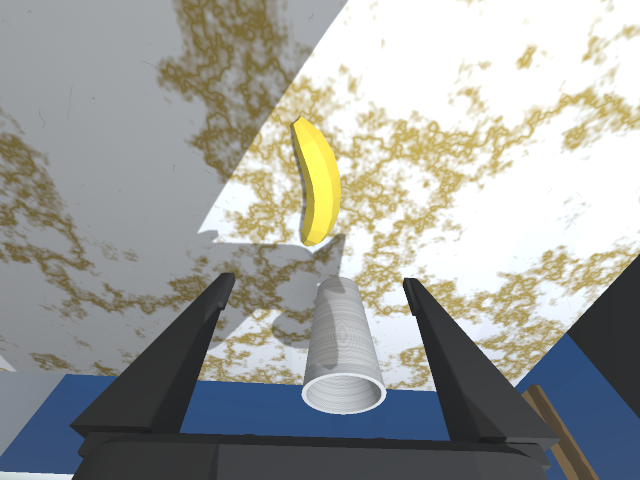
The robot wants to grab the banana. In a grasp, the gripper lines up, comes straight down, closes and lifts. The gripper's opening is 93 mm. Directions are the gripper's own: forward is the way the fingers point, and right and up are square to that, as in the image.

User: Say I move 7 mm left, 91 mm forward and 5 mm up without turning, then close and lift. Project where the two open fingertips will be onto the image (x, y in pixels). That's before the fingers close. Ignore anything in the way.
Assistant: [256, 194] and [370, 198]

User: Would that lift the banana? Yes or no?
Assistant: Yes

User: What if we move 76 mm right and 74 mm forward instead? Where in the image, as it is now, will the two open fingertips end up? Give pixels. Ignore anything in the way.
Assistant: [358, 213] and [478, 216]

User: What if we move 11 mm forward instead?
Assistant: [240, 263] and [398, 267]

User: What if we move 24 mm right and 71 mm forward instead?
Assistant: [291, 213] and [412, 216]

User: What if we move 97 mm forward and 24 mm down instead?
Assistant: [268, 221] and [372, 224]
